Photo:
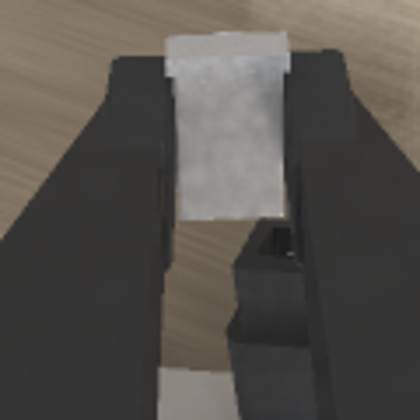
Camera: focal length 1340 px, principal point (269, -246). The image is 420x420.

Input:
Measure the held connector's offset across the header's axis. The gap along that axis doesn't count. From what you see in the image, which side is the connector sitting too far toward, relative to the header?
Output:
The left

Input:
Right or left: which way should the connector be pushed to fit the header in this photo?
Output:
It should be pushed to the right.

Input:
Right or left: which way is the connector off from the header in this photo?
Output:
It's off to the left.

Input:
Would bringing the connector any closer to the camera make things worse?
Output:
Yes

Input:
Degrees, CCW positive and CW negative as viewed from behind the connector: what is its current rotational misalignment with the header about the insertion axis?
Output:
20°

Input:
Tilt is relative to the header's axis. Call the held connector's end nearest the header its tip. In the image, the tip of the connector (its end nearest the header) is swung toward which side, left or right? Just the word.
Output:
left

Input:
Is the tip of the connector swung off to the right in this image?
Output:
No.
